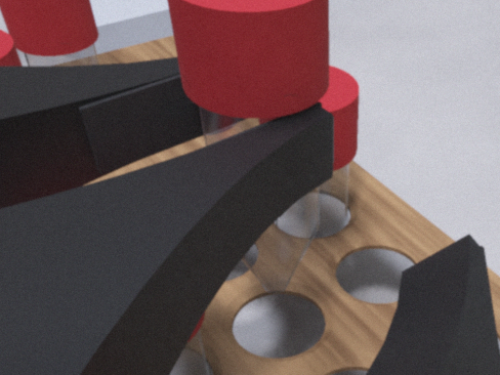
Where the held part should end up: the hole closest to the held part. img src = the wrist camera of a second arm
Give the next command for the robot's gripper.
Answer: It's lined up and straight, so push it straight in.
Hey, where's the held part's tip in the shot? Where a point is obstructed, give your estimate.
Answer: (275, 285)
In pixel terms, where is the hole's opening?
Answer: (278, 319)
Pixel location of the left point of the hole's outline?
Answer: (231, 322)
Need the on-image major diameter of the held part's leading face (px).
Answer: 23
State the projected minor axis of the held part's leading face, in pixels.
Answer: 16
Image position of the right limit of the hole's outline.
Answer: (325, 315)
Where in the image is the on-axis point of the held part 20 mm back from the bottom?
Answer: (267, 197)
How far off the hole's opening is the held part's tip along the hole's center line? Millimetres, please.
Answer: 9 mm
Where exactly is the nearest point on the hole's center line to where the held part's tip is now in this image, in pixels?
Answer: (276, 285)
